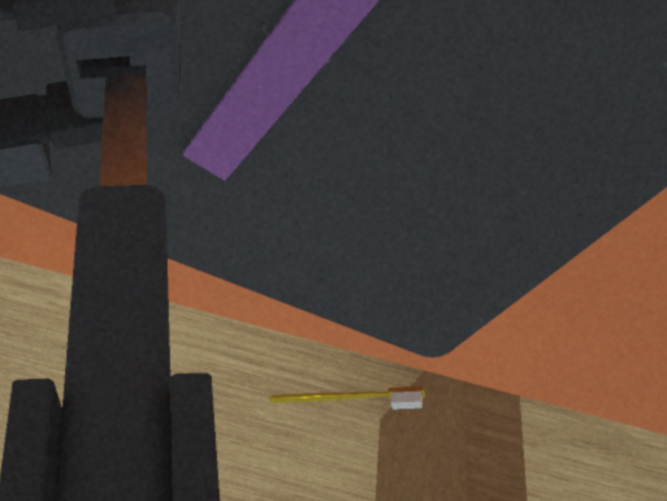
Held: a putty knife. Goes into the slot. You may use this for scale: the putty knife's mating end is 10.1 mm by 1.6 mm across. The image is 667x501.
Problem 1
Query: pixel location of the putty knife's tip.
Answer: (126, 67)

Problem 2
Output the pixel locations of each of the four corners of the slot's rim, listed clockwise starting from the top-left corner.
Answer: (75, 60), (129, 56), (132, 75), (79, 78)

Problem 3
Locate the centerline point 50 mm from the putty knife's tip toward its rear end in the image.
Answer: (123, 202)

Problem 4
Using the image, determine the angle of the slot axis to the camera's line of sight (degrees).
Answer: 34°

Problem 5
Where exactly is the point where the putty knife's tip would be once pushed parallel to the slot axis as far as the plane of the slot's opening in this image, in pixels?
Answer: (126, 57)

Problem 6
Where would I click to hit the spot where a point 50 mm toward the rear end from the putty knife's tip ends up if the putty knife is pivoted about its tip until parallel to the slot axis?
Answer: (121, 210)

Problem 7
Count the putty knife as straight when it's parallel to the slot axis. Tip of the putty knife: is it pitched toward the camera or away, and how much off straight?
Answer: Away, 2°

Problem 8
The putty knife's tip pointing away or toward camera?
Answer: away

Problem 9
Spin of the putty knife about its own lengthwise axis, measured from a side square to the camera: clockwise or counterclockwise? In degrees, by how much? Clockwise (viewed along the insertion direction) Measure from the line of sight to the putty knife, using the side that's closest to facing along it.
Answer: Counterclockwise, 6°

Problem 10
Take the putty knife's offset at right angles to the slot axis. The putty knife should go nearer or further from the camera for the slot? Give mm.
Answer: Further, 3.6 mm.

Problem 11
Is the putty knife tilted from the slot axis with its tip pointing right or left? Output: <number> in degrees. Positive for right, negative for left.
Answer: 0
